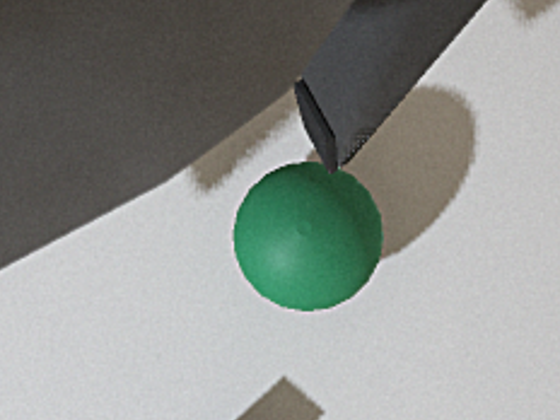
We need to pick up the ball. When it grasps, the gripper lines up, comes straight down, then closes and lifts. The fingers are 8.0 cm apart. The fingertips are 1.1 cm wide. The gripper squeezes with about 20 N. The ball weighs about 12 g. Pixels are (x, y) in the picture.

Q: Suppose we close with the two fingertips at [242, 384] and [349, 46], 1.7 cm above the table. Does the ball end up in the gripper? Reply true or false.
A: true
